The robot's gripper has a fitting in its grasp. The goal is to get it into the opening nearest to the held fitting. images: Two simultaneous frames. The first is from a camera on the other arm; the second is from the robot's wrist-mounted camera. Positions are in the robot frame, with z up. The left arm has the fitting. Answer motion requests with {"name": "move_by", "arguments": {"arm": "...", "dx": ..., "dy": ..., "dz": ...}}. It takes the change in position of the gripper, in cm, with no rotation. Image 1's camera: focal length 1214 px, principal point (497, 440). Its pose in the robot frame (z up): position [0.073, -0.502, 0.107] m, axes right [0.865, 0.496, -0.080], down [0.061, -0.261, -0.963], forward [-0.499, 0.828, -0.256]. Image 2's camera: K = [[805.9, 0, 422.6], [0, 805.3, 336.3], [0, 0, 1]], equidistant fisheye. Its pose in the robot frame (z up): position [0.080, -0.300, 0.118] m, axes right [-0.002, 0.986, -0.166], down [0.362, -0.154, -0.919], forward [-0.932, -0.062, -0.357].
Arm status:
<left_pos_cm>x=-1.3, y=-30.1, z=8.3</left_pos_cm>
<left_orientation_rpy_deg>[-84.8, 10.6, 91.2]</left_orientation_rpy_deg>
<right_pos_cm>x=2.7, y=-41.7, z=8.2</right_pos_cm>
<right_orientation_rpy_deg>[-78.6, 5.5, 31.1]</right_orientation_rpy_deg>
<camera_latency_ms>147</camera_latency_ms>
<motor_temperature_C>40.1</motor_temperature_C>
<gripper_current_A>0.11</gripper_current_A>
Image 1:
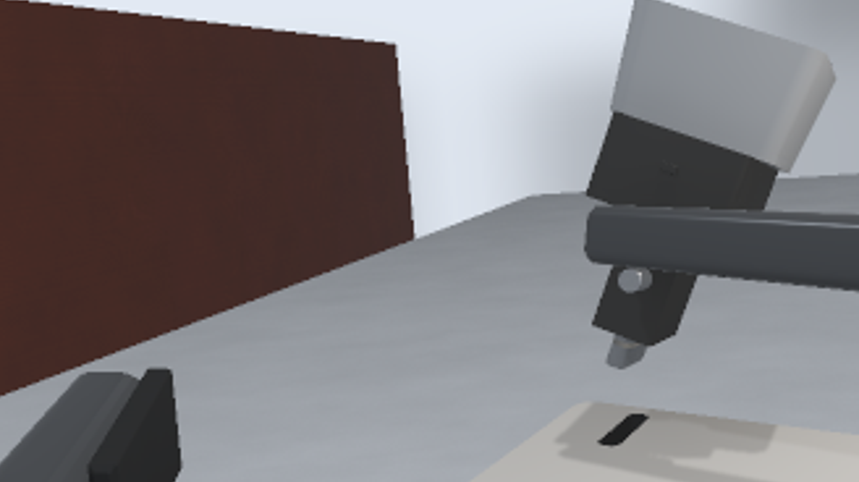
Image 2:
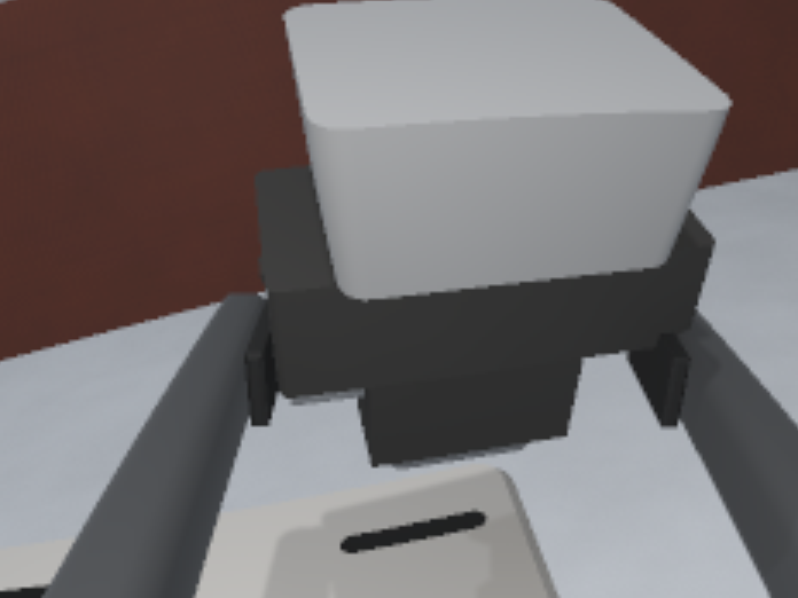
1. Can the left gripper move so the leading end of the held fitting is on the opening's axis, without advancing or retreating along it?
{"name": "move_by", "arguments": {"arm": "left", "dx": 0.4, "dy": -0.8, "dz": 0.0}}

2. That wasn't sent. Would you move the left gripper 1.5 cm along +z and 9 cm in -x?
{"name": "move_by", "arguments": {"arm": "left", "dx": -9.0, "dy": 0.0, "dz": 1.5}}
